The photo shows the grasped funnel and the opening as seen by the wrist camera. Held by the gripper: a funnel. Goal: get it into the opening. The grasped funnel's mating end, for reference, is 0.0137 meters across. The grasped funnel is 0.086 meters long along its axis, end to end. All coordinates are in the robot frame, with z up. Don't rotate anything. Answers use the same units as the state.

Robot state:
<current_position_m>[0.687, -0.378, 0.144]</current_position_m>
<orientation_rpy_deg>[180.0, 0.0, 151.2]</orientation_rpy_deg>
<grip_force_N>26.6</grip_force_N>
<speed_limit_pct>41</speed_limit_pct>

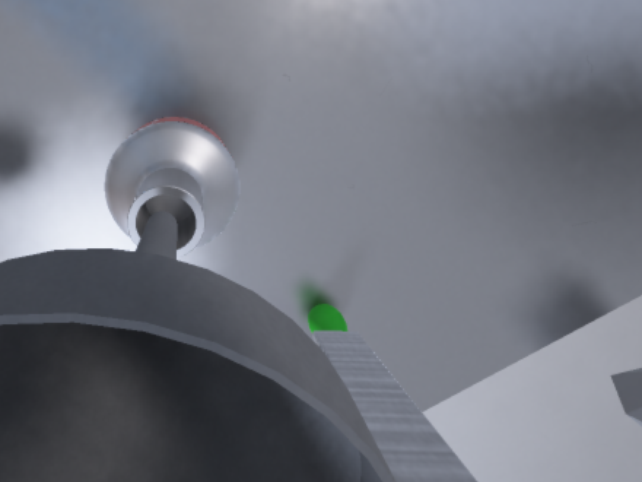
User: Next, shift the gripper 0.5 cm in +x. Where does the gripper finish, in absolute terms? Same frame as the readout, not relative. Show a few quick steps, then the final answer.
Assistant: Now at [0.687, -0.378, 0.144]
Move by [0.005, 0.000, 0.000]
x: 0.687 + 0.005 = 0.692
y: -0.378 + 0.000 = -0.378
z: 0.144 + 0.000 = 0.144
So: [0.692, -0.378, 0.144]
